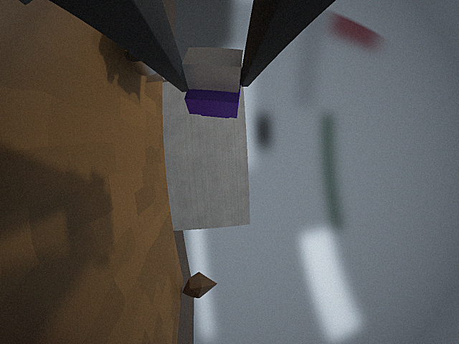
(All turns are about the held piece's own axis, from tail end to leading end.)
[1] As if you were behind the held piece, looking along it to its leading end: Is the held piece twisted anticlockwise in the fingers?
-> No
